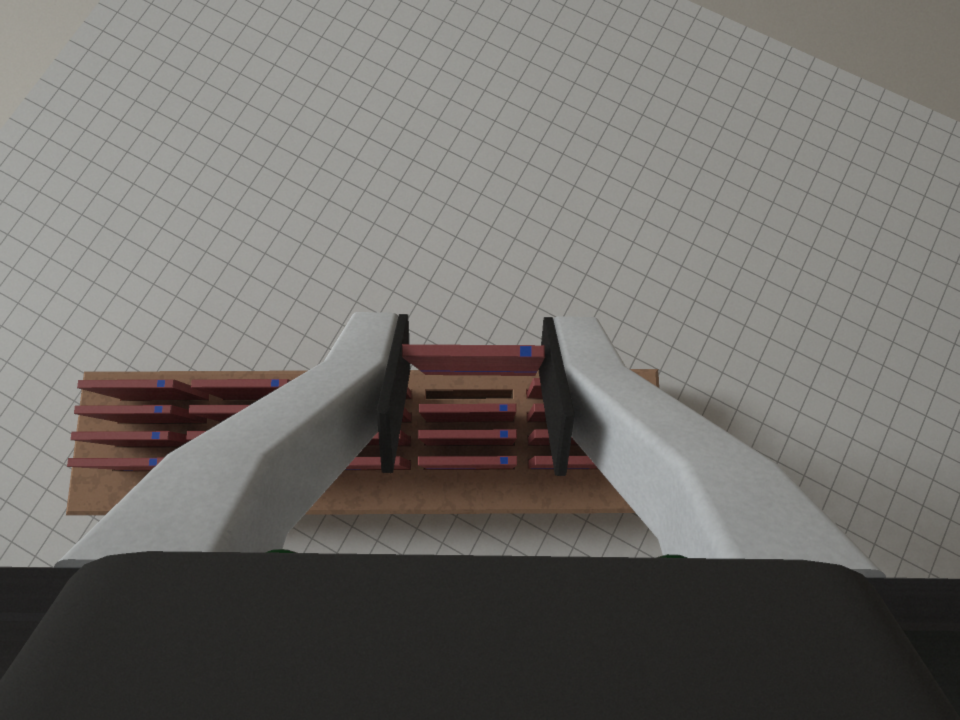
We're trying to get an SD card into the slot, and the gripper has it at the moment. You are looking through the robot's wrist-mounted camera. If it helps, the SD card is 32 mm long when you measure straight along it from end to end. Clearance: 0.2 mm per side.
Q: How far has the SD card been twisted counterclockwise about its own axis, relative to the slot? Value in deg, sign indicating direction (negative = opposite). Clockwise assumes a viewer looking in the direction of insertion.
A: -1.0
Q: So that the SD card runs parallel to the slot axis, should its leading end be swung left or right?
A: left
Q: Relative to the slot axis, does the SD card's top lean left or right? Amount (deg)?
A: 2.0° left
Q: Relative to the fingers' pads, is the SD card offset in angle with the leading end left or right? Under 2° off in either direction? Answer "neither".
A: right
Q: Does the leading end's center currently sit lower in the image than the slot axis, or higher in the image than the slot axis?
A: lower
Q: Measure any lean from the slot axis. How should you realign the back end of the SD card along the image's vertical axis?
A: Tilt it up
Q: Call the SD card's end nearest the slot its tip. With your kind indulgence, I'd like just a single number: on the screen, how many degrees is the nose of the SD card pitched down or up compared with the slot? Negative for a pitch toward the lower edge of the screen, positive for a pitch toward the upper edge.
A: +5.2°
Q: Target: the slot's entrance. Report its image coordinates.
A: (469, 394)
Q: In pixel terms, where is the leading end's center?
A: (480, 370)
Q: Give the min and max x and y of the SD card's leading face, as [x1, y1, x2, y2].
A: [425, 365, 535, 376]
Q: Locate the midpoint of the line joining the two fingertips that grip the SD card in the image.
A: (475, 343)
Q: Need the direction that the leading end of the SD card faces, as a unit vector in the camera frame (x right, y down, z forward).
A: [0.04, 0.11, 0.99]
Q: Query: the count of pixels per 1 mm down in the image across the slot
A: 3.5
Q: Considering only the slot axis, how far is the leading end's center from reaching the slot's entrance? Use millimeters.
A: Hard to tell from nearly end-on: probably 22 to 40 mm. A look from the side would help.
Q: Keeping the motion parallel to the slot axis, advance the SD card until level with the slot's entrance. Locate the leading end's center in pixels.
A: (480, 396)
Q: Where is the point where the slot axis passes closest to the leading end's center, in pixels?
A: (465, 368)
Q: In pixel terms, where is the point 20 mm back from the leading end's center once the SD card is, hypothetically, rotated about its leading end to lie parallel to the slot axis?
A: (479, 350)
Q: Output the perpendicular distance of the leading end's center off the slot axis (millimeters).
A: 3.3
